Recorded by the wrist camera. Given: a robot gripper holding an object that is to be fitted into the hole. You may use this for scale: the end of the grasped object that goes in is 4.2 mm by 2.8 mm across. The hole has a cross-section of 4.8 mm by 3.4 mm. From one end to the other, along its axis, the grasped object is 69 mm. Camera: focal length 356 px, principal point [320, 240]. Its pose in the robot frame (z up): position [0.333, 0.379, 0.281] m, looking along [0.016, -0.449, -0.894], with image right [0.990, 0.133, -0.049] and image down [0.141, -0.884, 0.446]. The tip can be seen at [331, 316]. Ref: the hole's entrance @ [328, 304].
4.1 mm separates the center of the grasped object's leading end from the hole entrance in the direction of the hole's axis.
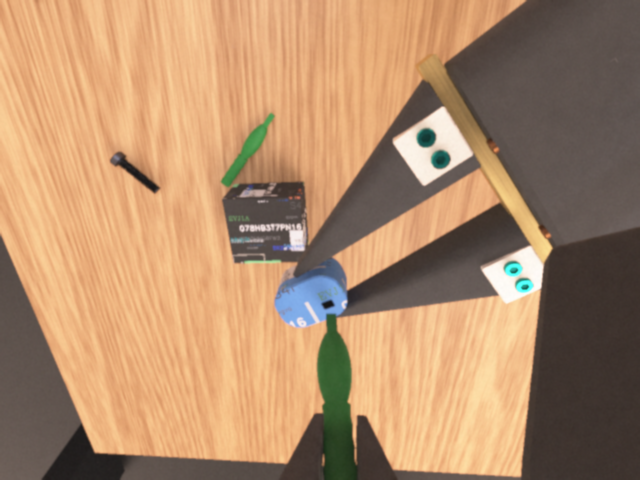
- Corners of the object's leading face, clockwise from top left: [325, 313], [336, 313], [336, 318], [325, 318]
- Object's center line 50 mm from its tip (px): [338, 434]
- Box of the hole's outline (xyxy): [321, 299, 335, 309]
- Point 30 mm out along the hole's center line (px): [324, 357]
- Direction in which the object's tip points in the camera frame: [-0.01, -0.47, 0.88]
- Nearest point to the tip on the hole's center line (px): [327, 310]
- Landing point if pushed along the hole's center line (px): [331, 309]

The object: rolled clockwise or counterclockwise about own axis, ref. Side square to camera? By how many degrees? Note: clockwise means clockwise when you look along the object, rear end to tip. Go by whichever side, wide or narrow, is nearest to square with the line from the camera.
Unclear from this view: somewhere between 21° clockwise and 7° counterclockwise. I'd look again from closer, or from another side.

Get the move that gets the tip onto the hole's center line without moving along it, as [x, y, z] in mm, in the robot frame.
[-1.7, 2.3, -0.1]

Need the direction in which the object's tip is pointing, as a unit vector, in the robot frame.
[-0.06, 0.02, -1.00]

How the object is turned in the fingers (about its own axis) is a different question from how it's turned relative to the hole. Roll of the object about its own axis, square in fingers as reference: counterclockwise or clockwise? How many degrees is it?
Can't tell exactly from this view: probably between 7° clockwise and 21° counterclockwise. A closer look or another angle would help.

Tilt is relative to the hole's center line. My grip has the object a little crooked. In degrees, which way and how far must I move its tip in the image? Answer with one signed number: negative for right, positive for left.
-4°

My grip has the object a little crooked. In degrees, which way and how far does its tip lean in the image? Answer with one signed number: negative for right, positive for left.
4°

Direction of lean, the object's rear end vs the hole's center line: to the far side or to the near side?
Far side

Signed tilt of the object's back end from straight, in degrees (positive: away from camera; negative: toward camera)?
+3°

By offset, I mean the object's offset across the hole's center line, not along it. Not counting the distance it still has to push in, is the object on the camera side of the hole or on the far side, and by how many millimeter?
On the far side, 2 mm.

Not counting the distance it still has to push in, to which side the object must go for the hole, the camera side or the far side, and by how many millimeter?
To the camera side, 2 mm.

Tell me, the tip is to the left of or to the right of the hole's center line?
Right

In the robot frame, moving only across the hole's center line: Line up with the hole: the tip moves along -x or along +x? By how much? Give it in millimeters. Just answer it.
-x, 2 mm

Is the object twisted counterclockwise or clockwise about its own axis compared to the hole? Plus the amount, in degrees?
Can't tell exactly from this view: somewhere between 35° clockwise and 7° clockwise. I'd look again from closer, or from another side.

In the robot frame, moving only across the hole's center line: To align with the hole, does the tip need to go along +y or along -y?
+y
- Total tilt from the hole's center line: 5°
